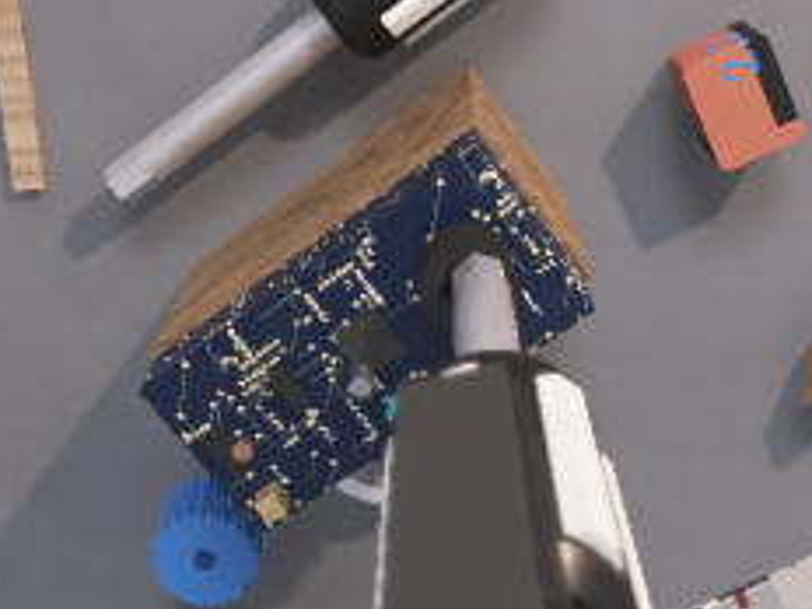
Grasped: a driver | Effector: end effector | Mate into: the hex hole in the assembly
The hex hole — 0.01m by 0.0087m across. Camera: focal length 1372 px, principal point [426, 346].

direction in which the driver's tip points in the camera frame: [0.01, -0.36, 0.93]
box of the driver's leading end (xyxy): [457, 256, 502, 299]

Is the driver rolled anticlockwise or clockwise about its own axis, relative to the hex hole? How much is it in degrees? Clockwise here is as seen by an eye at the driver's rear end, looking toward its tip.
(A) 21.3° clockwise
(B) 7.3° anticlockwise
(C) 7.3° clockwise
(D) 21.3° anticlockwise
A

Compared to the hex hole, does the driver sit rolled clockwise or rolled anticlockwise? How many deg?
21.3° clockwise
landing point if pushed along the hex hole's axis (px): [479, 277]

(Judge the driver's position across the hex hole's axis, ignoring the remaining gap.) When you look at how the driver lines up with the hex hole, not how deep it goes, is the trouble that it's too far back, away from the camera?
No

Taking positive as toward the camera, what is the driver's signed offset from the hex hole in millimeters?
+2.0 mm

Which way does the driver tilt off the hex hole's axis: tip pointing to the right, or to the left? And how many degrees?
0.0°
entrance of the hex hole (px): [468, 289]
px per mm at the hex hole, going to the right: 5.8
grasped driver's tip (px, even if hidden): [479, 278]

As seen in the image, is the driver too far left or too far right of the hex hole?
Too far right

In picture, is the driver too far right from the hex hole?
Yes
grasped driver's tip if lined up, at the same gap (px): [468, 290]
